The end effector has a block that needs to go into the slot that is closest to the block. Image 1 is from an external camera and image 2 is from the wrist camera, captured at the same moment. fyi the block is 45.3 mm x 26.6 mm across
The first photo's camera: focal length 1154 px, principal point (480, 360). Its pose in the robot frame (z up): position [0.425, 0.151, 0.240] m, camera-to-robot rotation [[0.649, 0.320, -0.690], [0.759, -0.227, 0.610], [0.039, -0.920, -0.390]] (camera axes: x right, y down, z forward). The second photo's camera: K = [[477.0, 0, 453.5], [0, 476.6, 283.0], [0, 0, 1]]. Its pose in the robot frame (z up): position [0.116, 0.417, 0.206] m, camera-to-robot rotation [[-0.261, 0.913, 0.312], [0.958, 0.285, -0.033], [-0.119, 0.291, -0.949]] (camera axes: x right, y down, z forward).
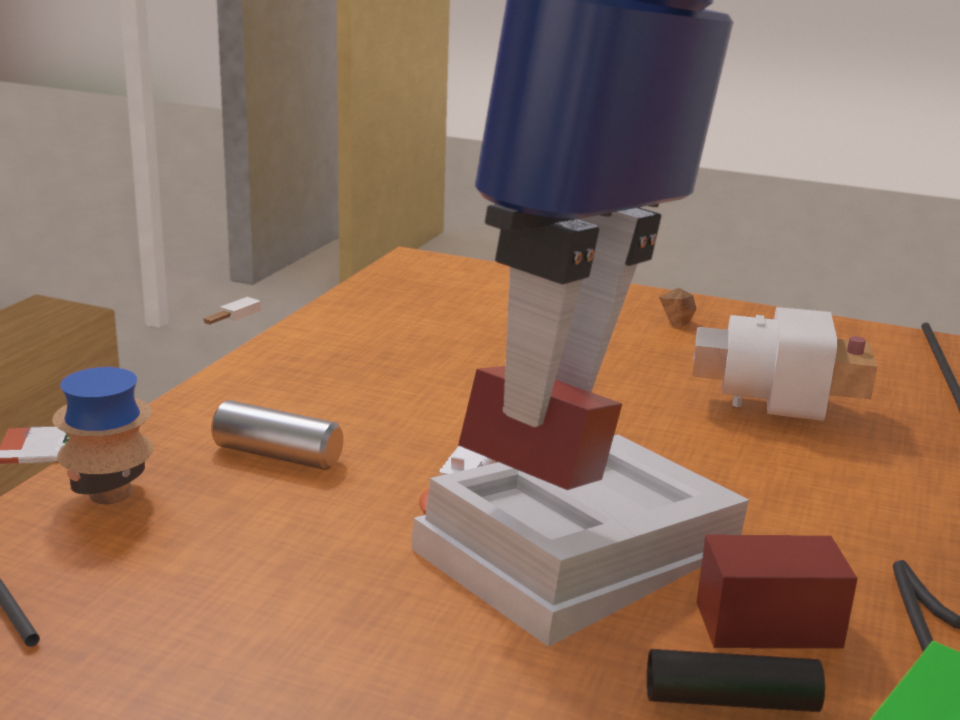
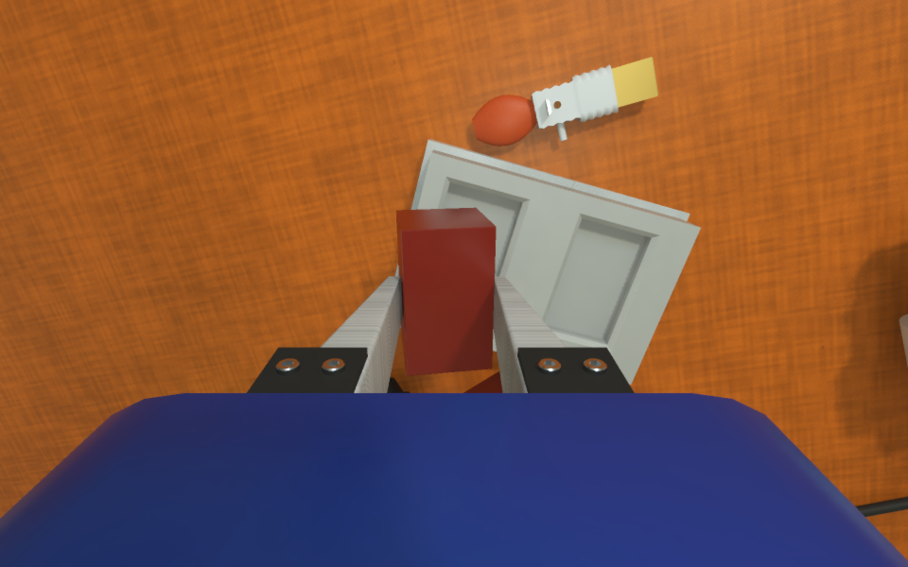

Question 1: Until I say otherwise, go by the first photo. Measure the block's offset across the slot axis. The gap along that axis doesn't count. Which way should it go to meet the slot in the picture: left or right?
Right

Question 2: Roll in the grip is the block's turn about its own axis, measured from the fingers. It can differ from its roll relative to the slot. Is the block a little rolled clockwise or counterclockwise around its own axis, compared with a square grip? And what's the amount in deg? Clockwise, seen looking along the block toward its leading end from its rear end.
0 degrees

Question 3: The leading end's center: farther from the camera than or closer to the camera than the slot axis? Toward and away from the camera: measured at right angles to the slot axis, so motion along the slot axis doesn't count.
Closer

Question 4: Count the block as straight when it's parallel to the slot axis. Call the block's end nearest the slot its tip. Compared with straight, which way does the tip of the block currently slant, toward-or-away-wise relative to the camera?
Toward the camera

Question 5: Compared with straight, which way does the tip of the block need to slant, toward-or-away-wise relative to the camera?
Away from the camera

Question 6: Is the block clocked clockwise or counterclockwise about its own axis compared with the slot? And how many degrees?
Counterclockwise, 15 degrees

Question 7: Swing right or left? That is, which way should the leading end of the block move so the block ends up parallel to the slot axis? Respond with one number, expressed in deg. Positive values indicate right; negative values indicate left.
5
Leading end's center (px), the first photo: (529, 463)
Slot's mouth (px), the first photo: (533, 501)
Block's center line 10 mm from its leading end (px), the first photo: (536, 436)
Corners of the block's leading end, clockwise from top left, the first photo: (457, 445), (496, 438), (602, 480), (567, 491)
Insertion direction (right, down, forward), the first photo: [-0.13, 0.94, 0.31]
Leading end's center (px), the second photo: (437, 273)
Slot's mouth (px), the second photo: (469, 252)
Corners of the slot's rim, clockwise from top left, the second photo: (449, 183), (523, 203), (487, 316), (419, 298)
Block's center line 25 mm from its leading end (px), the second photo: (447, 299)
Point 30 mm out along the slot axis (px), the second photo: (472, 277)
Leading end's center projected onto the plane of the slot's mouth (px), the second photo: (439, 258)
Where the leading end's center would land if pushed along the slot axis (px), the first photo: (522, 512)
